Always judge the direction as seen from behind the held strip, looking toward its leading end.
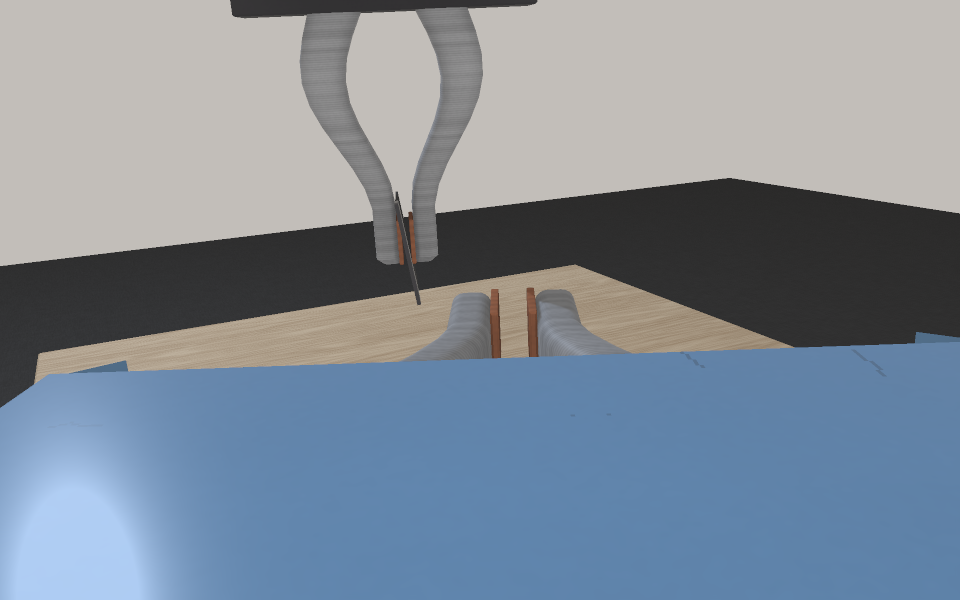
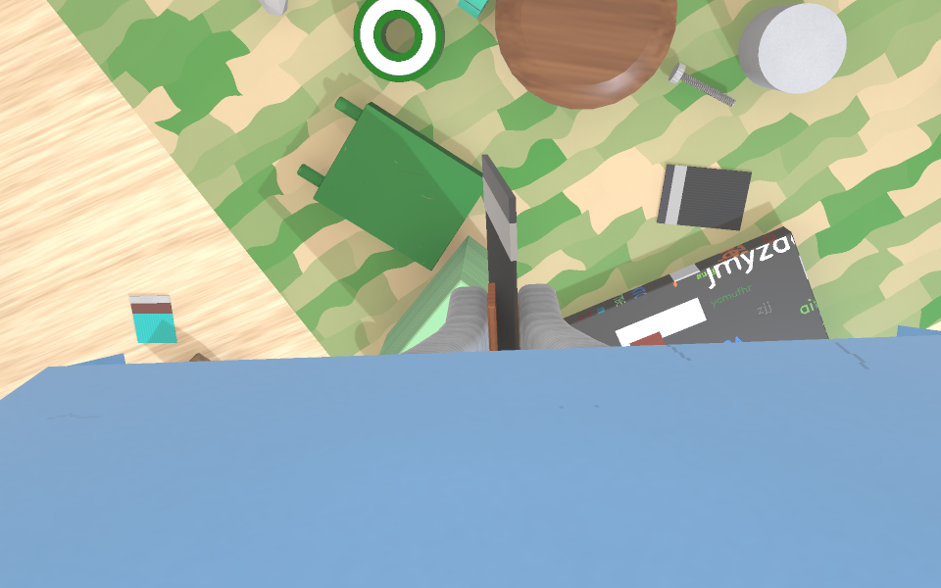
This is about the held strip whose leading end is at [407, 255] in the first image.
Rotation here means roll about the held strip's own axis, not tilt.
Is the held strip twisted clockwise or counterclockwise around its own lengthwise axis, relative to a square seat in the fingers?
Clockwise
